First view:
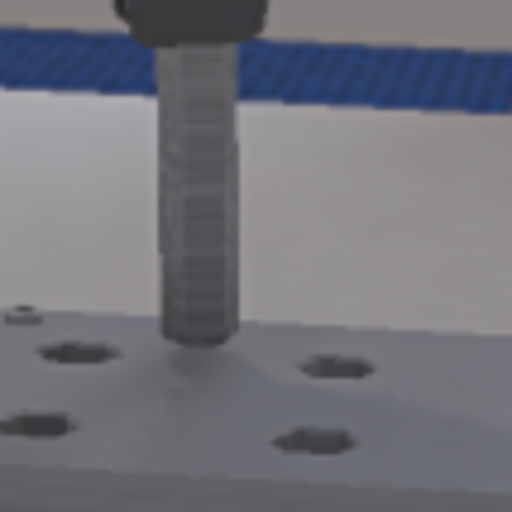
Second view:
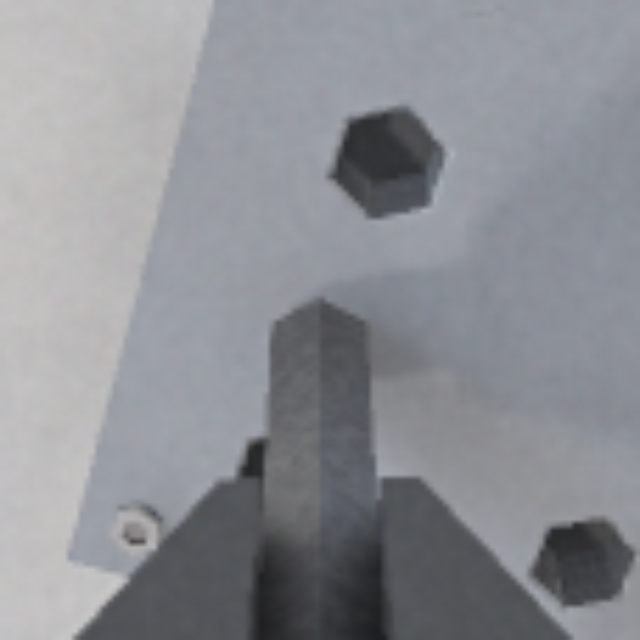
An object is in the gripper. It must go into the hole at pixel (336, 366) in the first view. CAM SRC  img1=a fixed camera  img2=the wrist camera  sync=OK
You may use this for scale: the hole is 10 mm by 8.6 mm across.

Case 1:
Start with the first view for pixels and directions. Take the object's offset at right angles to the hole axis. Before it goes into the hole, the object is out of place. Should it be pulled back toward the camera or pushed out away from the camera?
Pulled back

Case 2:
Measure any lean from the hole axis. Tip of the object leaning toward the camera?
No

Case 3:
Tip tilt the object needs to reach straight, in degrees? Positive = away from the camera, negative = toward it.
-3°

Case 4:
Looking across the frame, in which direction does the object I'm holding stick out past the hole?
To the left.

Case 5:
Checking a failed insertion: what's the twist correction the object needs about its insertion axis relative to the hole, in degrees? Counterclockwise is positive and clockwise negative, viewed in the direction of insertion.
-17°

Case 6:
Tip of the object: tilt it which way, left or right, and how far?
2° to the left

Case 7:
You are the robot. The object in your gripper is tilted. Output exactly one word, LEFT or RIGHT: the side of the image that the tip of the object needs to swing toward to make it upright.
LEFT
